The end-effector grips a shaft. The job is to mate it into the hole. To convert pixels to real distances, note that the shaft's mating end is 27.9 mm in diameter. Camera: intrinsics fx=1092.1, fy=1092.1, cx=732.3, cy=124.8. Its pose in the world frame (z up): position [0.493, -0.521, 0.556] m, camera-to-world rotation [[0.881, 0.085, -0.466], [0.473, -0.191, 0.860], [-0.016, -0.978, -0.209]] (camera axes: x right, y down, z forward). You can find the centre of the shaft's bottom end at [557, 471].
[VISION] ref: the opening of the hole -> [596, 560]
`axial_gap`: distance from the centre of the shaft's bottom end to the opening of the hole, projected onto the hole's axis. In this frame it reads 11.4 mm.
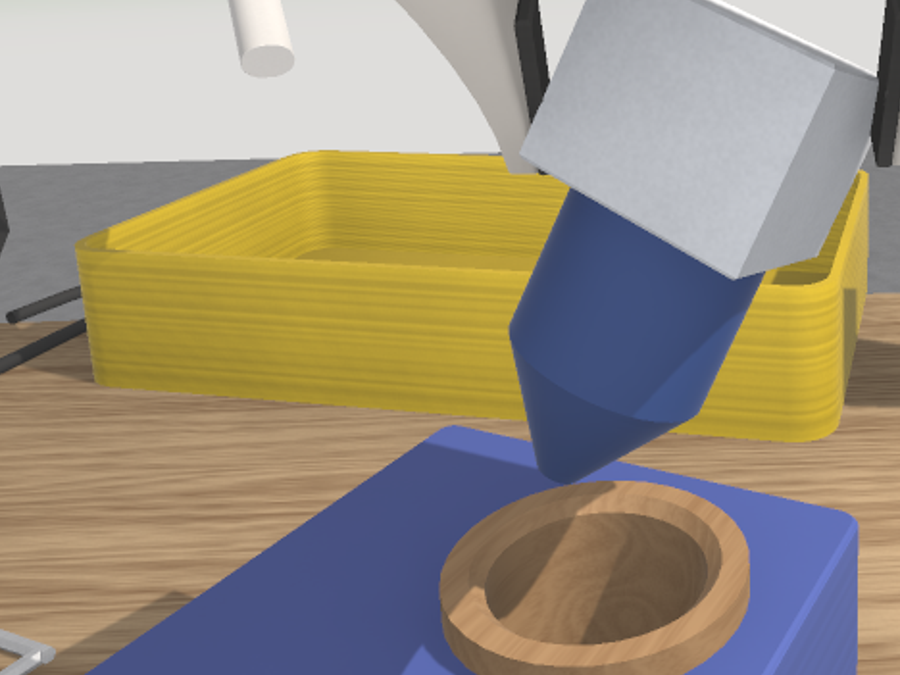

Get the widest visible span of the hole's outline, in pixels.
224 px
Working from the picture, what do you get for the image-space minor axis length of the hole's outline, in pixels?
131 px
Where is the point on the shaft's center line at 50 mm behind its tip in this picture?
[709, 138]
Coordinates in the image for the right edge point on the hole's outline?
[706, 548]
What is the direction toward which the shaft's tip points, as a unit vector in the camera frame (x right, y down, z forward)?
[-0.42, 0.90, 0.13]
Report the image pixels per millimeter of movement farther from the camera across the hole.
4.4
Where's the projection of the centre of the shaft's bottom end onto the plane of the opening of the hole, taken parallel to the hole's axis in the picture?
[561, 546]
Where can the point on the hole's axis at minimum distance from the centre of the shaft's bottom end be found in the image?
[593, 483]
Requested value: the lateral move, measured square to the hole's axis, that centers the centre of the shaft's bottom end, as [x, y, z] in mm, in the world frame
[6.2, -0.4, 0.0]
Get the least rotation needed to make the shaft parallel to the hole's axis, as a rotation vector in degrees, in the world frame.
[15, -21, 0]
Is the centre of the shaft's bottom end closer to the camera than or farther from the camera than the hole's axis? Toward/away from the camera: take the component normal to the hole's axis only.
Farther
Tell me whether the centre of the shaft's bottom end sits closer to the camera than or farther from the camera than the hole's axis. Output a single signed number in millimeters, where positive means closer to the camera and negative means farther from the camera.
-4.2
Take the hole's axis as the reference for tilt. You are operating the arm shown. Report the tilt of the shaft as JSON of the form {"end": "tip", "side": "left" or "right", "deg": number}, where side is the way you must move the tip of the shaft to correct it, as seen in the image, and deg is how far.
{"end": "tip", "side": "right", "deg": 26}
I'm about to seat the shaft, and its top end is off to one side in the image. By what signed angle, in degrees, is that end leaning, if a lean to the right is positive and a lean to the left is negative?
26°
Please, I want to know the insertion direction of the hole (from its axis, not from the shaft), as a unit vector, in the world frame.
[0.00, 0.00, -1.00]
